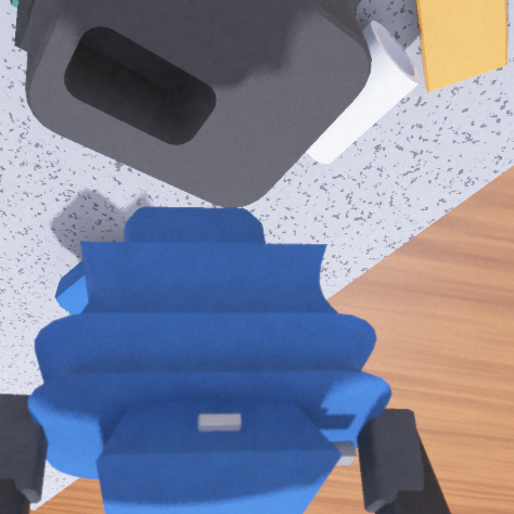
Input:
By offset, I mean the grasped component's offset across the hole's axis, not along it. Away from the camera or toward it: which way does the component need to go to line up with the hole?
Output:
toward
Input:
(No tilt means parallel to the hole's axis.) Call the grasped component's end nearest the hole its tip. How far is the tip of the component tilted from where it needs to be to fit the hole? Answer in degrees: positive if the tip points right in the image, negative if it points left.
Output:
+2°
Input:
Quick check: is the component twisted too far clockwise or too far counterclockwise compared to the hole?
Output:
counterclockwise
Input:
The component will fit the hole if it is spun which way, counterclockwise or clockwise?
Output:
clockwise
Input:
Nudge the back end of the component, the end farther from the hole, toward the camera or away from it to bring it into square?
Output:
Away from it
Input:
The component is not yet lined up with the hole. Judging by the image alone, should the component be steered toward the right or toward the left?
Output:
Toward the left
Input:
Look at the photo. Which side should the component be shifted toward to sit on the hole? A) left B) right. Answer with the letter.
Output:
A
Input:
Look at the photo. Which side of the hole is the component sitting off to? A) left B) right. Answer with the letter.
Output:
B
